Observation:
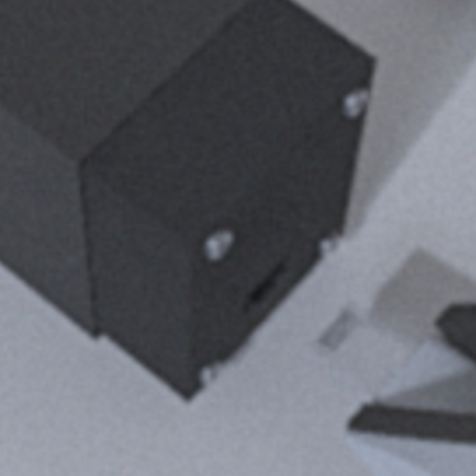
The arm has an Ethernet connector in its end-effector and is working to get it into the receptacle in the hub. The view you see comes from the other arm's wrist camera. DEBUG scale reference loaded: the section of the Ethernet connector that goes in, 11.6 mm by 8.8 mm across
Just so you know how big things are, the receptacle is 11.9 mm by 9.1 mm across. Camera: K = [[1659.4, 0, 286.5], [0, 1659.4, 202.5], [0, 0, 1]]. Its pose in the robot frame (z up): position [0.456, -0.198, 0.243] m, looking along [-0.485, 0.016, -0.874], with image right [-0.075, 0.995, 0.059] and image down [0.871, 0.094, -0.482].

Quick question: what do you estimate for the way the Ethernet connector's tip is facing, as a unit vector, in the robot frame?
[-0.57, -0.81, -0.11]
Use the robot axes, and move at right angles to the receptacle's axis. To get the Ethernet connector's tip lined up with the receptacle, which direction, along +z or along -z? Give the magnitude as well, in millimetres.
-z, 1.2 mm
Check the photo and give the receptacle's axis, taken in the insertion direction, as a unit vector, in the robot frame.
[-0.57, -0.82, 0.00]
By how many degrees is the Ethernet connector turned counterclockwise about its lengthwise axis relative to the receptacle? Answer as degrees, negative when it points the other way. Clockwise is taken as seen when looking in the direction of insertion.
0
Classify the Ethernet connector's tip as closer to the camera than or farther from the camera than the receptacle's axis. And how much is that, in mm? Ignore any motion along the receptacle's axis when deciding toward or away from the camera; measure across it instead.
Can't tell exactly from this view: probably between 6.0 mm closer and 4.0 mm farther. A closer look or another angle would help.
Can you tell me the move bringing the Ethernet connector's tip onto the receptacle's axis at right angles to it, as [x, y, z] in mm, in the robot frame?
[-0.6, 0.4, -1.2]
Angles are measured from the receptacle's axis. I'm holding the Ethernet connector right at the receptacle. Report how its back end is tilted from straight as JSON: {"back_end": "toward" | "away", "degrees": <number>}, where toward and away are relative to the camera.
{"back_end": "toward", "degrees": 6}
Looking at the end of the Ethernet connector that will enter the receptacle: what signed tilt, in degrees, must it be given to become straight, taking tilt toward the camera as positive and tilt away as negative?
6°
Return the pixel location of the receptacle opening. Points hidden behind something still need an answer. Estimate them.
(267, 282)
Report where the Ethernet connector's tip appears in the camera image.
(329, 332)
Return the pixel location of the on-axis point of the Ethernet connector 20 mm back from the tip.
(424, 398)
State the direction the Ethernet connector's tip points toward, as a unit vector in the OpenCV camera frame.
[-0.77, -0.52, 0.36]
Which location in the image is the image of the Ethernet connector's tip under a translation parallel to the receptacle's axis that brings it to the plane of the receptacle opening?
(265, 282)
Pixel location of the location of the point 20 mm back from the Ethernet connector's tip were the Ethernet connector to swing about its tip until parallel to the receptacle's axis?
(423, 404)
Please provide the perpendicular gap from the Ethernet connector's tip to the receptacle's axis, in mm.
1.4 mm
